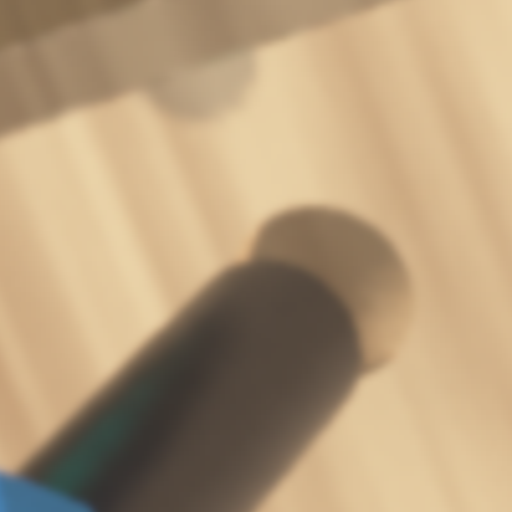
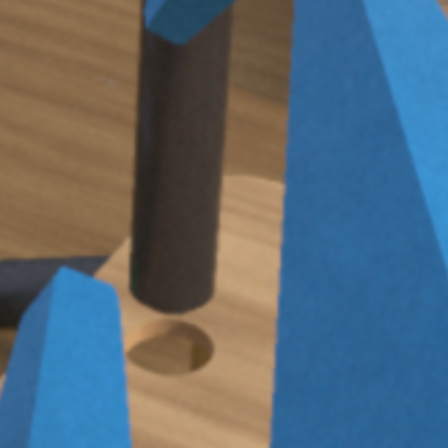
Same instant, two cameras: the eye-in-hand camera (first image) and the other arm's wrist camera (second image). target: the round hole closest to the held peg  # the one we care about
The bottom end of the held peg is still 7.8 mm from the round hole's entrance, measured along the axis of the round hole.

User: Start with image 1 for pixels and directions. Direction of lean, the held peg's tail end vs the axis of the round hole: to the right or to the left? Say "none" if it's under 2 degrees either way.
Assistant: none
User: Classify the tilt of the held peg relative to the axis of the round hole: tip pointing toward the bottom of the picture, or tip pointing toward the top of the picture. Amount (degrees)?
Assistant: 0 degrees
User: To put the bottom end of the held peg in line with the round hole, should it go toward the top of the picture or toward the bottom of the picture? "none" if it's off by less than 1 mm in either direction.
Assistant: none
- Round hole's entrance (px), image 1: (322, 294)
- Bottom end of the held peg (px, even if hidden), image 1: (279, 339)
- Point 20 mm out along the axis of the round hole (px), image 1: (203, 424)
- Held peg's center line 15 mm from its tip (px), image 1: (185, 441)
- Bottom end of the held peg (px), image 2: (171, 294)
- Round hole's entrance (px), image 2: (169, 346)
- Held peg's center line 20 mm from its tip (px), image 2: (179, 155)
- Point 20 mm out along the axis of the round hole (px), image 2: (176, 211)
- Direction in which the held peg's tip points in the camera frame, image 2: [-0.04, 0.86, 0.50]
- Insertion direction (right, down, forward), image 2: [-0.04, 0.86, 0.50]
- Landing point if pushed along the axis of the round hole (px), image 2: (168, 346)
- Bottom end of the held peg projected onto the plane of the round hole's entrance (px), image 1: (322, 292)
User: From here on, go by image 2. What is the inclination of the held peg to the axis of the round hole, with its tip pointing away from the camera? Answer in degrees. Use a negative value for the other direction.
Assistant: 0
